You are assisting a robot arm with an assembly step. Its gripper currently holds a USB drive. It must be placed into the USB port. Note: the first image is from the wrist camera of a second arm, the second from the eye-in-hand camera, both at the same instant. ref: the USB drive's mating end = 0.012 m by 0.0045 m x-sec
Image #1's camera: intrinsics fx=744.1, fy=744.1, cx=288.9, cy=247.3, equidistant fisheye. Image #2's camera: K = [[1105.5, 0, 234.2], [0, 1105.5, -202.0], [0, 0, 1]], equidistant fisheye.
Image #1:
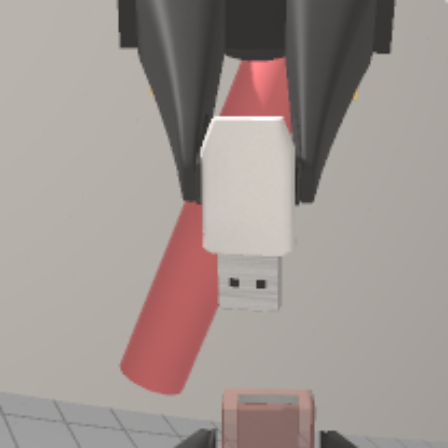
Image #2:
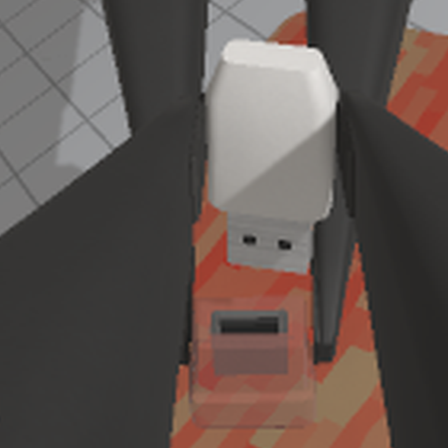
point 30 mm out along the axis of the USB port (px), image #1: [271, 255]
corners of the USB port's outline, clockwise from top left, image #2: [210, 311], [287, 309], [287, 333], [210, 335]
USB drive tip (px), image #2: [269, 259]
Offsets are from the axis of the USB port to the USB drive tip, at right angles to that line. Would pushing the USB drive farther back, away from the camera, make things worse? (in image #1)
Yes
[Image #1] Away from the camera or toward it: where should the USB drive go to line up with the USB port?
Toward it
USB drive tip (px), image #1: [250, 306]
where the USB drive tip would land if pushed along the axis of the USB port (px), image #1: [250, 394]
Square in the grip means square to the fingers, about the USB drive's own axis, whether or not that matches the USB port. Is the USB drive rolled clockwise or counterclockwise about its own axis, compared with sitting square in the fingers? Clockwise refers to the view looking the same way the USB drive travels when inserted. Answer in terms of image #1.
clockwise
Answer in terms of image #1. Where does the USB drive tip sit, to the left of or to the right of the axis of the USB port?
left
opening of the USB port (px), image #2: [248, 322]
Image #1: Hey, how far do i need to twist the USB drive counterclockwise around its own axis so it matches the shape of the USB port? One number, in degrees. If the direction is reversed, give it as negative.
13
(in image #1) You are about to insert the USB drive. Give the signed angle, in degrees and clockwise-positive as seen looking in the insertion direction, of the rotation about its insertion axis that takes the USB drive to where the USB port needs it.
-13°
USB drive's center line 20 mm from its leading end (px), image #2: [271, 158]
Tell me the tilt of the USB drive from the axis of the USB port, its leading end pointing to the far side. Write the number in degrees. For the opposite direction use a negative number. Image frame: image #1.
6
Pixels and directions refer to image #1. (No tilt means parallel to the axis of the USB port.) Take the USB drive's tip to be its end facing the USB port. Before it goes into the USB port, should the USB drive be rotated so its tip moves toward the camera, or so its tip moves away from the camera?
It should be rotated so its tip moves toward the camera.
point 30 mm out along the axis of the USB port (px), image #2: [242, 199]
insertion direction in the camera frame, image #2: [0.04, 0.90, 0.43]
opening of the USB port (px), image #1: [268, 399]
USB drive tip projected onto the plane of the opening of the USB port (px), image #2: [272, 333]
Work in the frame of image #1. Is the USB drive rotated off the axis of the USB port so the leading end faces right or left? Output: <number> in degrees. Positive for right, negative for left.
2
